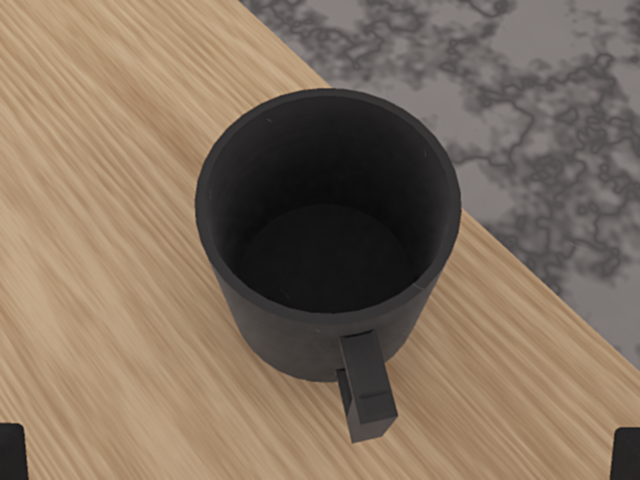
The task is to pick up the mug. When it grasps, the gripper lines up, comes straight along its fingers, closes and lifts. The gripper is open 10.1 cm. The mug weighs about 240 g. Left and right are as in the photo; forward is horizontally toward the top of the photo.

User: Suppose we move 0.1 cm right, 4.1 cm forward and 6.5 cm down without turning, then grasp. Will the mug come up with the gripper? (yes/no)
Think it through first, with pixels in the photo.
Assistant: Open fingertips: (151, 327) and (491, 329)
Their height above the table: 8.9 cm
Way in: clear.
Between the pads: nothing. They close 0.2 cm short of it.
Answer: no
